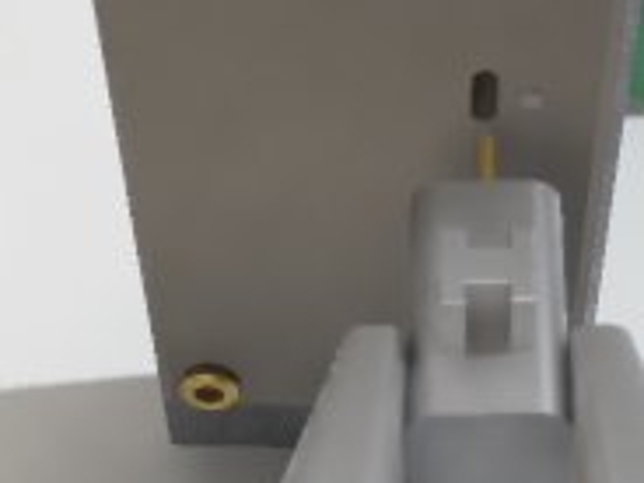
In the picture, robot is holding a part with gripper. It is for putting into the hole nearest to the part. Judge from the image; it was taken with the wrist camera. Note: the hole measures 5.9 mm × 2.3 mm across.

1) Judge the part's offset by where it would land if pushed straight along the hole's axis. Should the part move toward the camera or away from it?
toward
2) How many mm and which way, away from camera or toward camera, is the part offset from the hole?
2.2 mm away from the camera.
